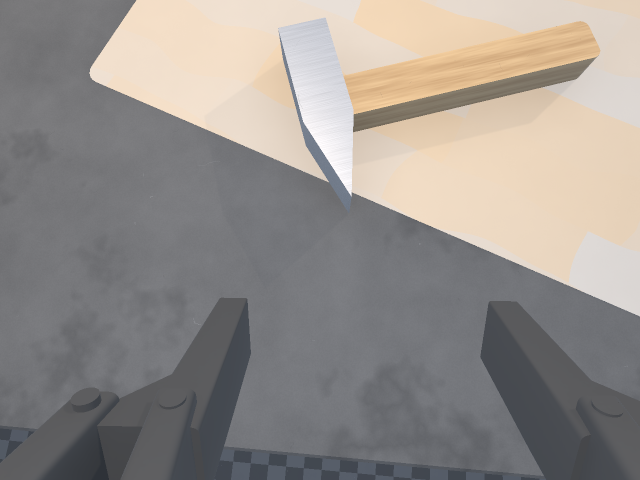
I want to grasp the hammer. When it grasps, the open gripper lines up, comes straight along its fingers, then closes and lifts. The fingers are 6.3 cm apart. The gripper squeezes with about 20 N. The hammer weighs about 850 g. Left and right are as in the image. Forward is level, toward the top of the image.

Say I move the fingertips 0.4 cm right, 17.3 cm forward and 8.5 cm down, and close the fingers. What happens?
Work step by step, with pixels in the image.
Open fingertips: (296, 18) and (410, 18)
Their height above the table: 6.9 cm
Way in: clear.
Between the pads: nothing. They close 3.9 cm short of it.
Answer: The fingers miss it, and close on air.
